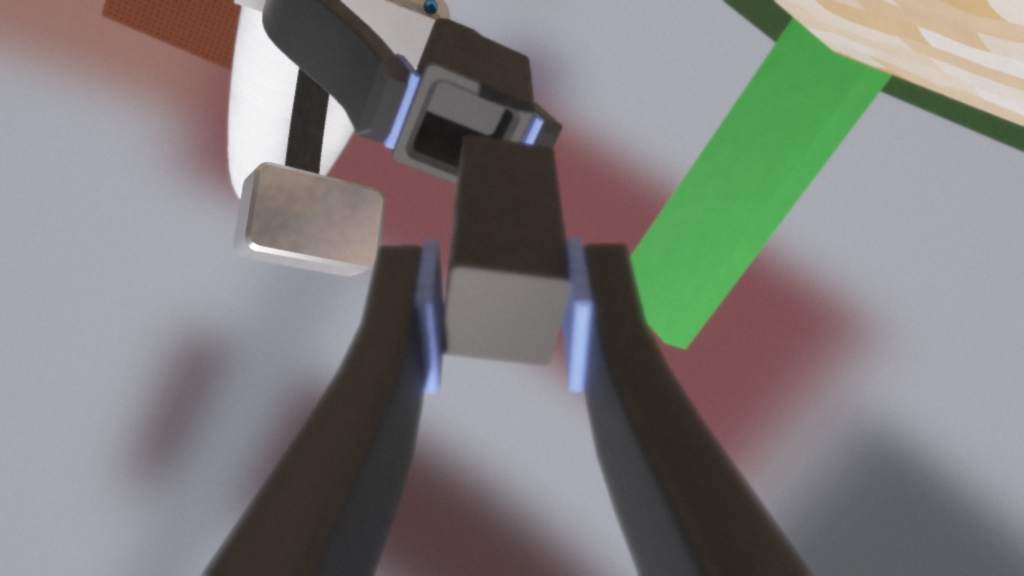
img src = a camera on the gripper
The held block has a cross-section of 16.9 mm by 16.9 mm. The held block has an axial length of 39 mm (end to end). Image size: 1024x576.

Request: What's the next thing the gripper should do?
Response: Roll the held block 15° clockwise, as seen from its rear end. Shift the held block 8.5 mm left and 3.4 mm farther from the camera. Then slide it straight in.
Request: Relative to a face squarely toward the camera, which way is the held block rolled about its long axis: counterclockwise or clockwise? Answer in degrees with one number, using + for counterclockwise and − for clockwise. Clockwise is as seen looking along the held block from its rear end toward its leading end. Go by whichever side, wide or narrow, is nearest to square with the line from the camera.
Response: -10
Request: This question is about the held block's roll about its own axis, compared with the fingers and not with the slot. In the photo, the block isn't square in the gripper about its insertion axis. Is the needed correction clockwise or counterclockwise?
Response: Counterclockwise
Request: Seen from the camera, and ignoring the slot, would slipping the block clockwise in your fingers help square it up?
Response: No
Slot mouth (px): (462, 134)
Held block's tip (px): (502, 181)
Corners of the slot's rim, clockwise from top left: (438, 82), (515, 115), (483, 180), (410, 152)
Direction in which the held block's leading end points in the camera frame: [-0.02, -0.63, 0.78]
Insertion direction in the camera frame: [-0.02, -0.64, 0.77]
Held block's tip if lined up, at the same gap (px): (457, 194)
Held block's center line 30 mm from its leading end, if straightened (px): (504, 280)
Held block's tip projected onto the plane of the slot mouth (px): (501, 121)
